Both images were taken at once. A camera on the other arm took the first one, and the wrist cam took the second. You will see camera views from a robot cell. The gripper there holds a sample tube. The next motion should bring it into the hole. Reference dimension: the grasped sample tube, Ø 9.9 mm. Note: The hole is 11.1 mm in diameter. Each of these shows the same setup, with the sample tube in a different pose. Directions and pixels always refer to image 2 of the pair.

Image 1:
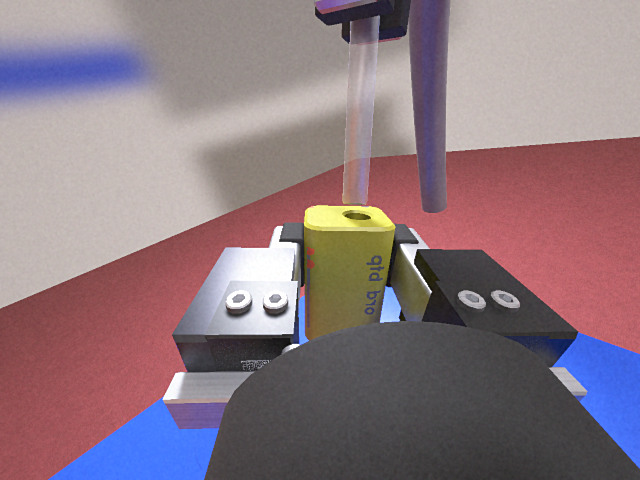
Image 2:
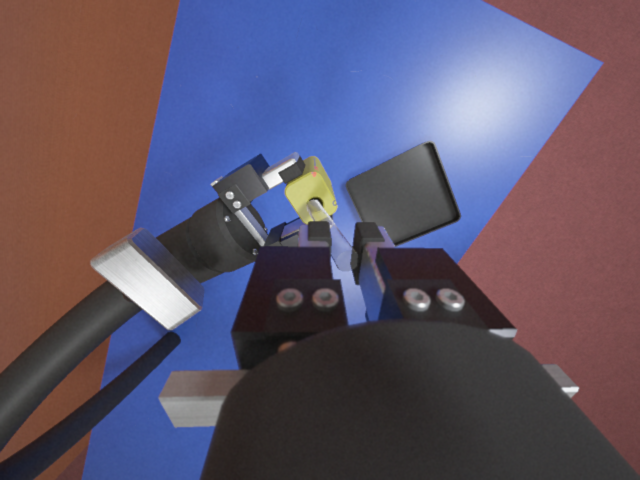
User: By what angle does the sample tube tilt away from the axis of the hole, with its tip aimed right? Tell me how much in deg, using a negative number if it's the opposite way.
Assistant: -10

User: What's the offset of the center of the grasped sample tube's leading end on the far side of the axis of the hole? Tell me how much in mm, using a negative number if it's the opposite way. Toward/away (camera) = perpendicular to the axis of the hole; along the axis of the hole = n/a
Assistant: -1.3

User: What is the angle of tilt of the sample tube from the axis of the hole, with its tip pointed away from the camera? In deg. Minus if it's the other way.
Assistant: 5
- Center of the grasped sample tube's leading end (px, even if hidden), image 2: x=313, y=206
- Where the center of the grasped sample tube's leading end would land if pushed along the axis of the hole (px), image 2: x=313, y=203
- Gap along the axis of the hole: 4.9 mm

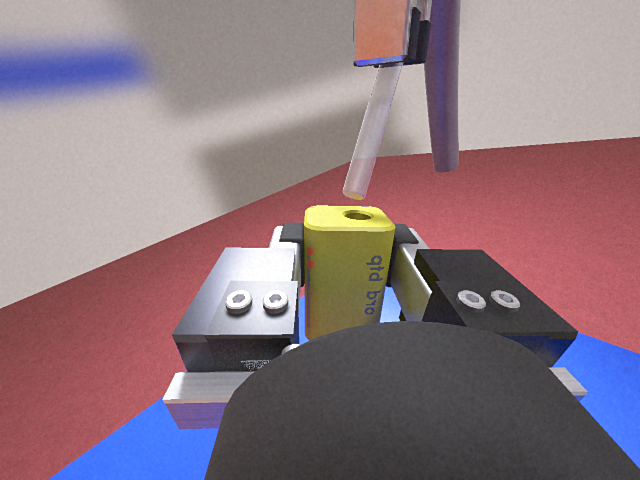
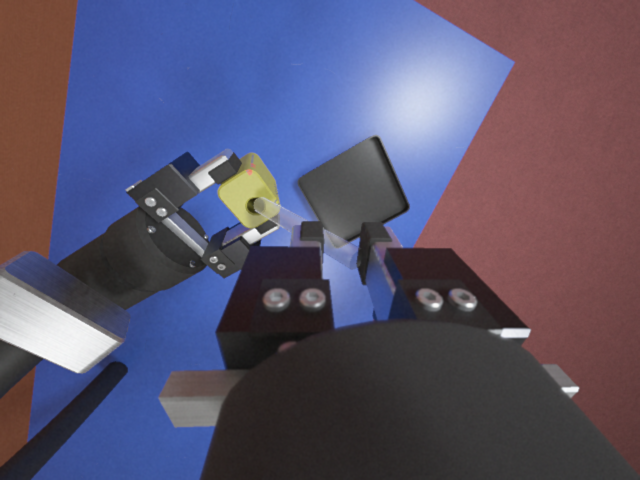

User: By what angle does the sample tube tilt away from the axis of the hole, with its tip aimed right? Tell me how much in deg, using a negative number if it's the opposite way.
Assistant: -31

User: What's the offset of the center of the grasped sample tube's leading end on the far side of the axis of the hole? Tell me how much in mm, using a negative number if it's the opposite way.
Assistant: -4.2
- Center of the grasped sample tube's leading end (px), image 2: x=260, y=204
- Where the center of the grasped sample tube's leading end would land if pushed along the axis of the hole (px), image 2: x=260, y=200
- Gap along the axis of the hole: 6.7 mm
